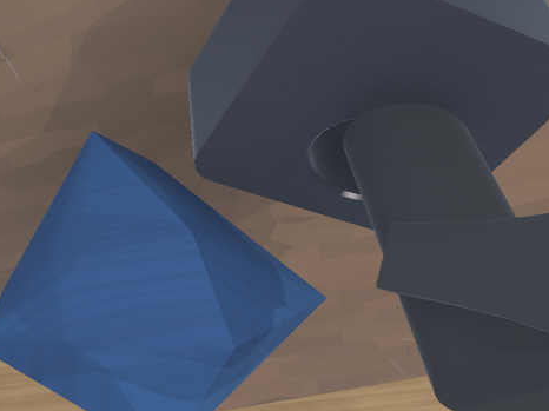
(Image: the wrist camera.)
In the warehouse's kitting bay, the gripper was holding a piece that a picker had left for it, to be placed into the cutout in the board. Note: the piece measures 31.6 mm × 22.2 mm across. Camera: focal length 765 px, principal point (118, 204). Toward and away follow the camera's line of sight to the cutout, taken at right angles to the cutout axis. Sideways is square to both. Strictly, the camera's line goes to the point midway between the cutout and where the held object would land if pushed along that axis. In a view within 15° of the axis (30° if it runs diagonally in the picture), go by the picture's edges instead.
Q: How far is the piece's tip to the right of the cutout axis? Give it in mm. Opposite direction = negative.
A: 7.6
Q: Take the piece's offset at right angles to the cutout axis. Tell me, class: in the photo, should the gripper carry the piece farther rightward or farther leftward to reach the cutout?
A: It should carry it farther leftward.
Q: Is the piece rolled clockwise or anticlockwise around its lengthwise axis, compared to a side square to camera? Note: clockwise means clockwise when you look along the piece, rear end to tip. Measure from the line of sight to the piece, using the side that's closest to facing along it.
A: anticlockwise
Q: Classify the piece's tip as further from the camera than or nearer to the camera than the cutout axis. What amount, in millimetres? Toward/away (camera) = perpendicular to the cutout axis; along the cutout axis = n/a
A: nearer, 10.8 mm
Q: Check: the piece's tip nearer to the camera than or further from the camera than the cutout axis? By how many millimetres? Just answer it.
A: nearer, 10.8 mm
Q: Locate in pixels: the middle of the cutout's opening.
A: (377, 161)
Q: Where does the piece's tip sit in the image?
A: (407, 143)
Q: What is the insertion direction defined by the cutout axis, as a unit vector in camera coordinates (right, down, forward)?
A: [0.01, -0.74, 0.67]
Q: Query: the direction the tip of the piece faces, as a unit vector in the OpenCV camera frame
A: [-0.04, -0.72, 0.69]
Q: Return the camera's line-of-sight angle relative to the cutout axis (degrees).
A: 47 deg
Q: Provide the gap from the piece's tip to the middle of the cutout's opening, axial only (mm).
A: 7.5 mm
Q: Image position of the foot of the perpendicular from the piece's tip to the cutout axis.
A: (384, 183)
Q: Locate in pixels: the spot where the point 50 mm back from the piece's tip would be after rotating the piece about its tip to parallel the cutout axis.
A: (474, 331)
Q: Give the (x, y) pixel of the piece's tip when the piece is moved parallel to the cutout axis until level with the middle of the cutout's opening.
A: (399, 121)
